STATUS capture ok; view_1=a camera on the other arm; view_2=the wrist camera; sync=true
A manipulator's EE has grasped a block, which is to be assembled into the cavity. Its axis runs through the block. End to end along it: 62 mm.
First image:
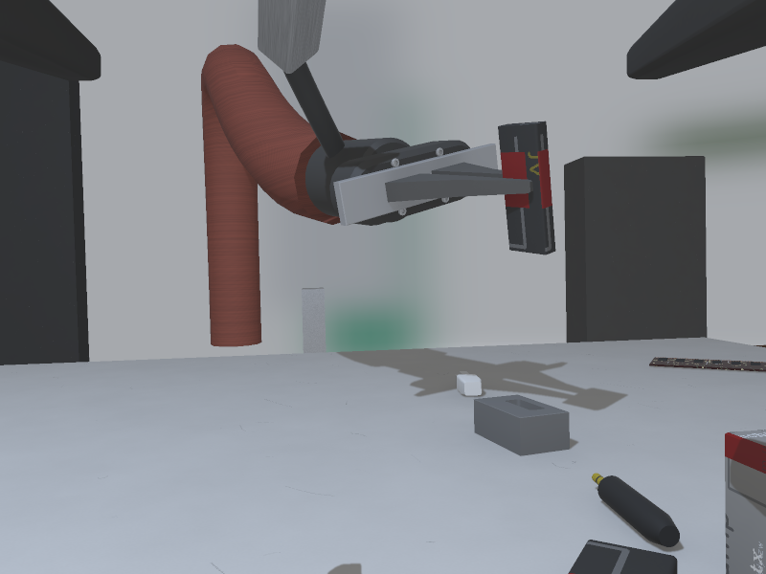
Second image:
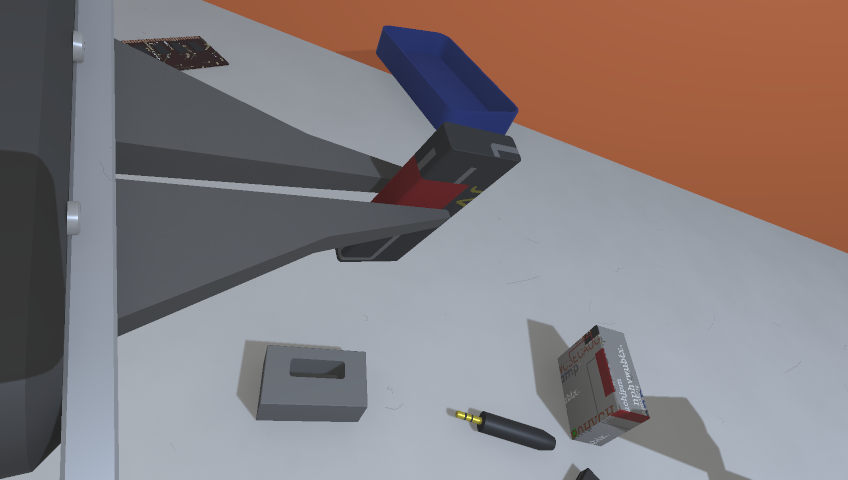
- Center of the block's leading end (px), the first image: x=532, y=250
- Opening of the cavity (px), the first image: x=524, y=404
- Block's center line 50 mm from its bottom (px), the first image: x=523, y=150
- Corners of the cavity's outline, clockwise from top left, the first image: x=504, y=400, x=519, y=399, x=546, y=408, x=530, y=410
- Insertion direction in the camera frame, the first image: [0.02, 1.00, 0.03]
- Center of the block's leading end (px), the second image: x=367, y=251
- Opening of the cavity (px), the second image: x=318, y=368
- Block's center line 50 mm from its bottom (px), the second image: x=454, y=170
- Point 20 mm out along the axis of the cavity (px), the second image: x=326, y=346
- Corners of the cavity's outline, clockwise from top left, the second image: x=290, y=357, x=345, y=361, x=345, y=379, x=289, y=376
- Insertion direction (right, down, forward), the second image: [-0.34, 0.66, 0.67]
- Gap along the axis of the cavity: 77.8 mm
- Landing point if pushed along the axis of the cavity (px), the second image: x=322, y=359
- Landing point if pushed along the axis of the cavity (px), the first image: x=534, y=404
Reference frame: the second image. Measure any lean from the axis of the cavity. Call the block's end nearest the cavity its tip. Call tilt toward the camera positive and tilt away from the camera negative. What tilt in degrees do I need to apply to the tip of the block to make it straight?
+8°
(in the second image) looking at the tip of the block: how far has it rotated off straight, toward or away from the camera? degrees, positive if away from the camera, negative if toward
+8°
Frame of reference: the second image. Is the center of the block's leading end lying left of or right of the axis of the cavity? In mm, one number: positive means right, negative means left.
+0.5
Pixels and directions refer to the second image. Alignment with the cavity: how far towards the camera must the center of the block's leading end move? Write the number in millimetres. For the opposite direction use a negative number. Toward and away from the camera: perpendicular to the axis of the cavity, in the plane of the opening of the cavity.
+5.0
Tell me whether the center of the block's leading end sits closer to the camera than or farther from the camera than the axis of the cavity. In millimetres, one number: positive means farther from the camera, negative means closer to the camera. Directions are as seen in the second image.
+5.0
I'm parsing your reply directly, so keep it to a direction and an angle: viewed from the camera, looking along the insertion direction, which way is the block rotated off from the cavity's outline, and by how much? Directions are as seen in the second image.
counterclockwise 17°
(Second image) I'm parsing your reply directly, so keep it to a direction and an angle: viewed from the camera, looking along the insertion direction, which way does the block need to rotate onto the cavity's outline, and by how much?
clockwise 17°
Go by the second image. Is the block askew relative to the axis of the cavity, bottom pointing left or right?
Left
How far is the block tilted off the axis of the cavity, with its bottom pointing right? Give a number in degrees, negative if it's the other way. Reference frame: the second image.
-15
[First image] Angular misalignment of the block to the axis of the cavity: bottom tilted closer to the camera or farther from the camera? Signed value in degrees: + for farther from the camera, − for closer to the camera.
+17
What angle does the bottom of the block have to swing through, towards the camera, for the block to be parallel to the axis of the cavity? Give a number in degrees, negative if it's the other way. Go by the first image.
+17
